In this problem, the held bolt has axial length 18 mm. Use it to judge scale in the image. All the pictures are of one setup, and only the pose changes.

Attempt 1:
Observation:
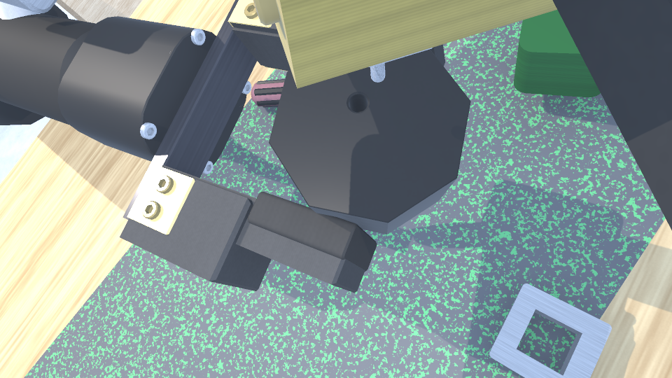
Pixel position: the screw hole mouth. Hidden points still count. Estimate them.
(358, 102)
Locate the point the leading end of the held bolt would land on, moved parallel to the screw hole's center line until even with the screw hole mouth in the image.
(378, 95)
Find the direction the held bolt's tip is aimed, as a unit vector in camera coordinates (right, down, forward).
[0.13, 0.23, 0.97]

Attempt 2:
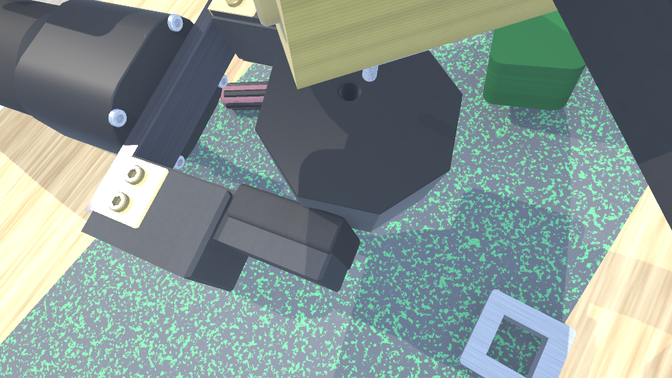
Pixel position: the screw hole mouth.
(349, 91)
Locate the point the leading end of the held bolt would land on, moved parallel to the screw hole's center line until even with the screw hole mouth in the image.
(367, 90)
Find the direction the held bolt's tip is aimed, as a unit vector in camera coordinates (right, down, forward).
[0.02, 0.22, 0.98]

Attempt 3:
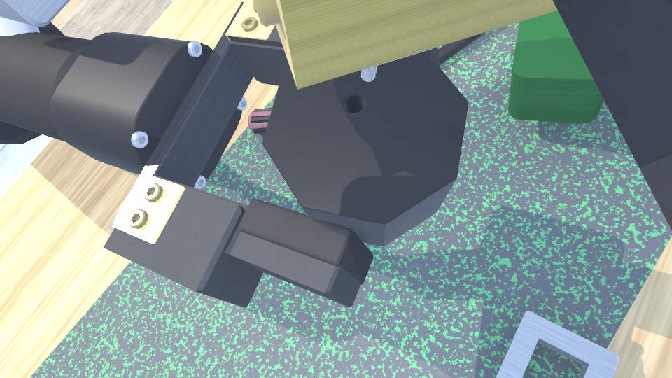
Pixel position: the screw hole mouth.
(354, 103)
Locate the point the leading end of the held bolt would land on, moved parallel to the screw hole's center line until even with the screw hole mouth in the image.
(369, 95)
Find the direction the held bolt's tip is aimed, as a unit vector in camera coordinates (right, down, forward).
[0.00, 0.23, 0.97]

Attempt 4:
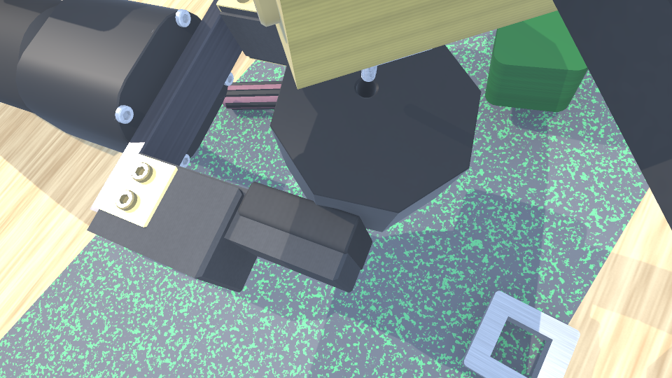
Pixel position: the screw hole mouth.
(366, 87)
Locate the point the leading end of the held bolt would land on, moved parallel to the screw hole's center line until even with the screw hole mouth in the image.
(366, 87)
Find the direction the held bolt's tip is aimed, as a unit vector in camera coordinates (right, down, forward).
[0.00, 0.23, 0.97]

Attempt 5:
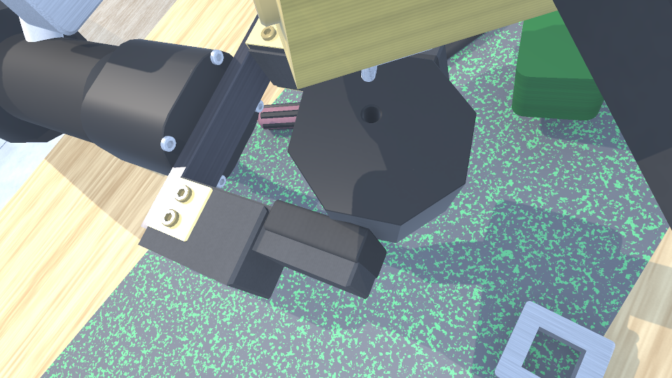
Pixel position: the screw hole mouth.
(371, 114)
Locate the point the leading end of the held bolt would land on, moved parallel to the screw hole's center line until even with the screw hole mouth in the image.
(370, 112)
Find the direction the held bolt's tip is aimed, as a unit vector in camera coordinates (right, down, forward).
[0.00, 0.23, 0.97]

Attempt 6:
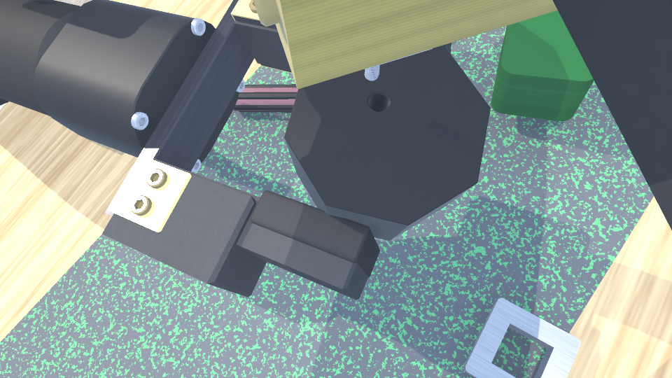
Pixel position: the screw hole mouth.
(378, 101)
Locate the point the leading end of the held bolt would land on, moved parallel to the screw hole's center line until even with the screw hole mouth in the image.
(368, 92)
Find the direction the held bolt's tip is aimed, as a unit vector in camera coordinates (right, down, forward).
[0.05, 0.21, 0.98]

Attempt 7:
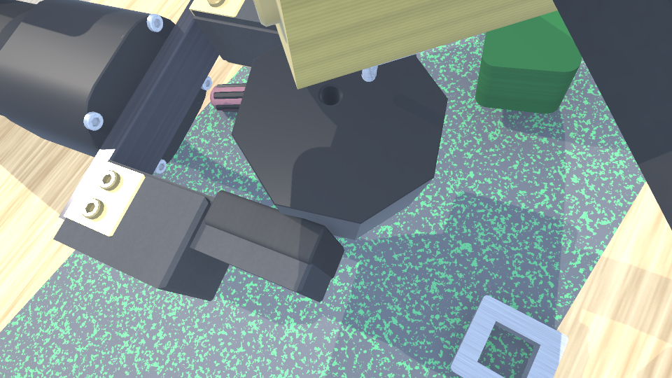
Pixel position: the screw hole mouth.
(330, 94)
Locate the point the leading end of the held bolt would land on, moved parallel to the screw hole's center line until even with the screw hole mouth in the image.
(367, 84)
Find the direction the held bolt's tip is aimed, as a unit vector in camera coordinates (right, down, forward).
[0.01, 0.22, 0.97]

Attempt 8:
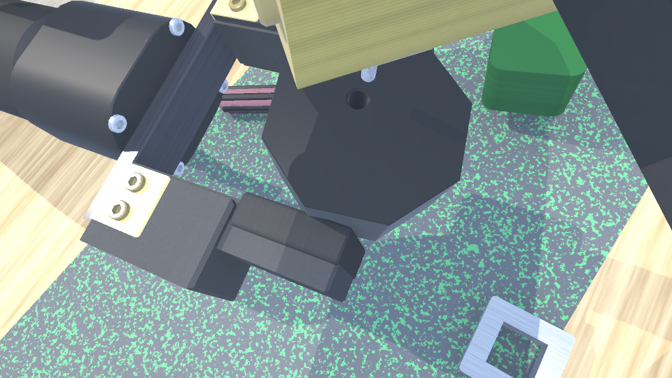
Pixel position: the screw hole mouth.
(357, 99)
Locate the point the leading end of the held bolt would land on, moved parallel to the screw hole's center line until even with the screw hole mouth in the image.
(366, 89)
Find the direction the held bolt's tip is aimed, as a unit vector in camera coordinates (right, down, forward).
[0.00, 0.23, 0.97]
